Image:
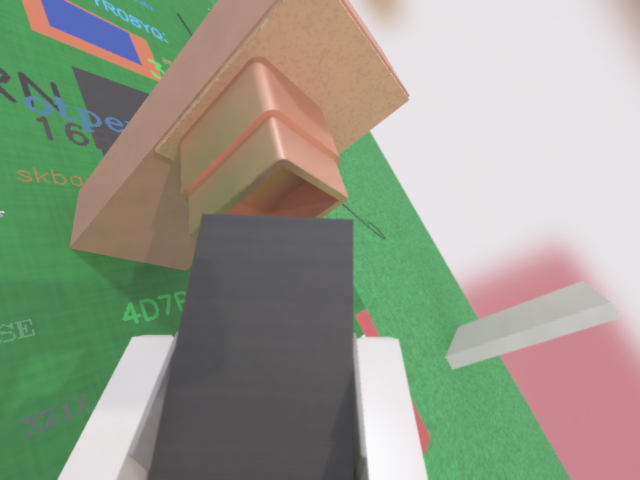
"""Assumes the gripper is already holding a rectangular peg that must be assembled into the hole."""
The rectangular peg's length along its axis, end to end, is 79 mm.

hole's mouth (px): (270, 217)
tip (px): (282, 236)
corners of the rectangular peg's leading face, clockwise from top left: (202, 213), (353, 219), (345, 253), (228, 249)
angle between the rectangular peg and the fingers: 28 degrees
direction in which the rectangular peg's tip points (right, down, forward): [0.04, -0.92, 0.38]
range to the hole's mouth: 11.1 cm
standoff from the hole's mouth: 16.9 mm
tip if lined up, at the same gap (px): (279, 260)
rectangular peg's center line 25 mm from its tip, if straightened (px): (301, 322)
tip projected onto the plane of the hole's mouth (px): (272, 190)

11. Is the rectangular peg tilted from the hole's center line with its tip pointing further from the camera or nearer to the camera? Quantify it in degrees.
8 degrees nearer

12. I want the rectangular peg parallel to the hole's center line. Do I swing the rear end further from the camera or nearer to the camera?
nearer

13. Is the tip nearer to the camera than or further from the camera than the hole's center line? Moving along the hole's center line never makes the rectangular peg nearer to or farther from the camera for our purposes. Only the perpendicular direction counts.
nearer

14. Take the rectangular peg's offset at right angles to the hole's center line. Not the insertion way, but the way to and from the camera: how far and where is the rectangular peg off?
14.3 mm too close to the camera

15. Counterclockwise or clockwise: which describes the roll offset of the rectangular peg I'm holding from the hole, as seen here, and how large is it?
Clockwise, 39°.

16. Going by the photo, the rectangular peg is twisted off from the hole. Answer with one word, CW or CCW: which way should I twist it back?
CCW

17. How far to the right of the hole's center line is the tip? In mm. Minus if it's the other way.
2.6

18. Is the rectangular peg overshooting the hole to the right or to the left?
right

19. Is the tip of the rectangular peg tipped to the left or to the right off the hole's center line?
right

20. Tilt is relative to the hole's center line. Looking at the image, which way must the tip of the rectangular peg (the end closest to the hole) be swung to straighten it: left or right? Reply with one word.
left
